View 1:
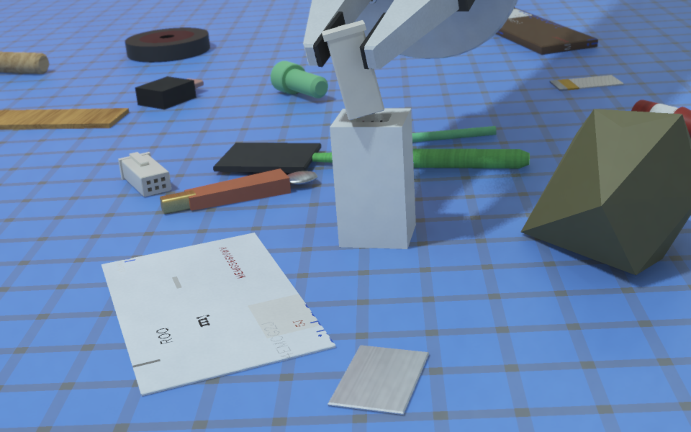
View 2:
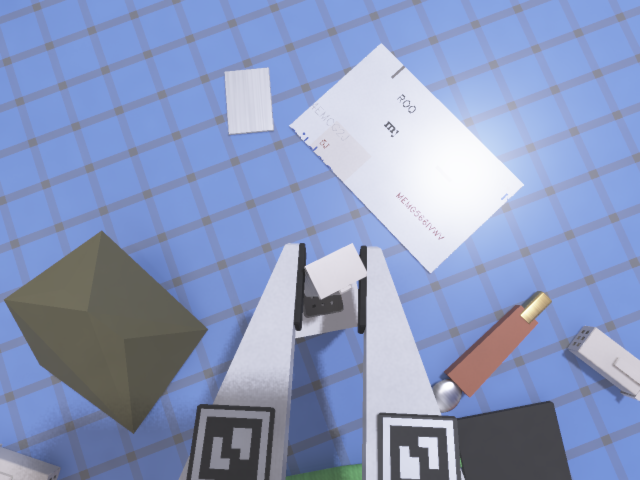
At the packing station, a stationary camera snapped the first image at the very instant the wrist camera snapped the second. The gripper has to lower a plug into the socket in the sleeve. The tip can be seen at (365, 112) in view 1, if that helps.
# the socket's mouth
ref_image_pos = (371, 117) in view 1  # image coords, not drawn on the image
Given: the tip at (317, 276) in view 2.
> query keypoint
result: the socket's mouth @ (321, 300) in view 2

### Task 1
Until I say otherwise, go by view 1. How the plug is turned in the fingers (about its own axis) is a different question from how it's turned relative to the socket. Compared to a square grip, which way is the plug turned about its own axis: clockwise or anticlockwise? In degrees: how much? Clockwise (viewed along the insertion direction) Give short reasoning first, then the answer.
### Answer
Across its tip, its midline runs from (347, 117) to (383, 107)
Square in the fingers, that would run from (349, 115) to (382, 110)
So it's rolled about 29° anticlockwise
Final answer: 29° anticlockwise

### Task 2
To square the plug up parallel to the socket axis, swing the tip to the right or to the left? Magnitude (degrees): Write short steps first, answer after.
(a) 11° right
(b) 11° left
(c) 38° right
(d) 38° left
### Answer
Tip at (365, 112)
20 mm back along its center line: (349, 52)
If it were straight, that would be at (362, 51)
The difference has a component of 12.5 px to the left
At about 3.18 px/mm, that's 12.5 / 3.18 = 3.9 mm
Its tail end leans asin(3.9 / 20) = 11° that way, so its tip points to the right
Final answer: b

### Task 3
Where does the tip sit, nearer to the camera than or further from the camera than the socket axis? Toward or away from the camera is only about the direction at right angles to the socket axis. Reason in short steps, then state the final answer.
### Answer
Tip at (365, 112), socket at (371, 117)
Gap along the axis ≈ 4.0 mm
Pushed straight in, it lands at (366, 124)
Its miss has a component of 6.7 px nearer to the camera
Scale that way ≈ 0.93 px/mm
Offset = 6.7 / 0.93 = 7.2 mm
Final answer: Nearer

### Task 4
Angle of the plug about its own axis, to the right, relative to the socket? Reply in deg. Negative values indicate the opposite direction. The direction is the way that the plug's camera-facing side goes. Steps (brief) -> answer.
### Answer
Across its tip, its midline runs from (347, 117) to (383, 107)
Matched to the socket, that would run from (348, 116) to (383, 109)
So it's rolled about 16° to the right
Final answer: 16

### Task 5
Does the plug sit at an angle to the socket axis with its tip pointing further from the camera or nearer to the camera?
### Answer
Nearer
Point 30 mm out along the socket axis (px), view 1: (365, 27)
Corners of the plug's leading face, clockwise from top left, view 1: (347, 114), (382, 104), (385, 110), (348, 120)
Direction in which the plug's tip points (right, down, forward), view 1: [0.26, 0.91, 0.33]
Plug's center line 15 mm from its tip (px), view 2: (326, 273)
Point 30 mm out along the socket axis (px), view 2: (318, 302)
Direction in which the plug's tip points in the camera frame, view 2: [-0.18, 0.13, 0.97]
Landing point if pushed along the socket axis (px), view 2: (318, 277)

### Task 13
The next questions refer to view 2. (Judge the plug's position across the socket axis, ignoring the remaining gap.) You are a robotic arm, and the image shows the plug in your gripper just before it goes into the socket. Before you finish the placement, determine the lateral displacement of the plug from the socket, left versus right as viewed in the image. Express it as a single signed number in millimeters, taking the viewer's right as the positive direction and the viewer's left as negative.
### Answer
-1.2 mm

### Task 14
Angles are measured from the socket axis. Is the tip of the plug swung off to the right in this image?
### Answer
No.

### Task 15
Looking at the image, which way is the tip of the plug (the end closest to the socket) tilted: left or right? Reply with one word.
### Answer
left
